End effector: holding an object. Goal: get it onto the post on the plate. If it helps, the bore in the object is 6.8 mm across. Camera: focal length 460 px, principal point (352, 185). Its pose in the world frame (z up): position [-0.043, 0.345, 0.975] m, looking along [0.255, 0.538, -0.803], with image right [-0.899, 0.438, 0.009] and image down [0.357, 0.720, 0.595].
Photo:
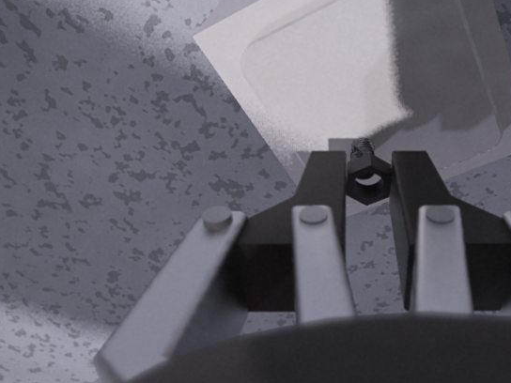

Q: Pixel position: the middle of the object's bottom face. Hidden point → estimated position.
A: (367, 172)

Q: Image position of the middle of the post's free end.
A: (363, 170)

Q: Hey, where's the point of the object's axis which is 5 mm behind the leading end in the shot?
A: (368, 185)

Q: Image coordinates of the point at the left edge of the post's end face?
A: (350, 170)

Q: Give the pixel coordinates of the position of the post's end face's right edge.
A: (376, 169)

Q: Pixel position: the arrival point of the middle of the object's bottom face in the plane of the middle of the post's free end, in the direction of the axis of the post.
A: (367, 170)

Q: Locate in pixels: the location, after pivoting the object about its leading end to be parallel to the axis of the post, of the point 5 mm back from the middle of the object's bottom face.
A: (368, 185)

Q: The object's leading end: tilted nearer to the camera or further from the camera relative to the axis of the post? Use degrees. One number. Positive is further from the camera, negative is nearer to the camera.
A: 0

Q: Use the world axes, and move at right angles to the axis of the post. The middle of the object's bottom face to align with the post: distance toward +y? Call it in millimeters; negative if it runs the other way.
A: -0.4

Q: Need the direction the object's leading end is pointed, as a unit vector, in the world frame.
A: [0.00, 0.00, -1.00]

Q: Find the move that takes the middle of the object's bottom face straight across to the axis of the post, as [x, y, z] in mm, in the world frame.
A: [0.9, -0.4, 0.0]

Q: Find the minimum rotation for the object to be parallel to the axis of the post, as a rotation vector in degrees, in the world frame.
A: [0, 0, 0]
